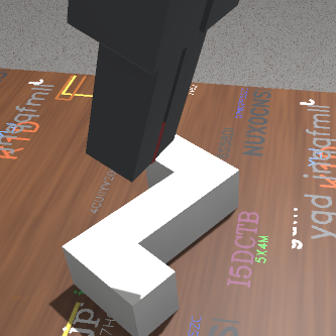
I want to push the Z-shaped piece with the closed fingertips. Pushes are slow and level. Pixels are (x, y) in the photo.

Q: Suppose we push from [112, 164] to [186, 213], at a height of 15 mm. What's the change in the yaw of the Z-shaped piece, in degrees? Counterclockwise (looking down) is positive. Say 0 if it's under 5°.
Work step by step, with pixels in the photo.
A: In the photo, it goes mostly right.
The center of mass is at [159, 224].
The push's line passes above the center of mass.
Pushing right, above the center of mass, turns it clockwise.
Answer: -36
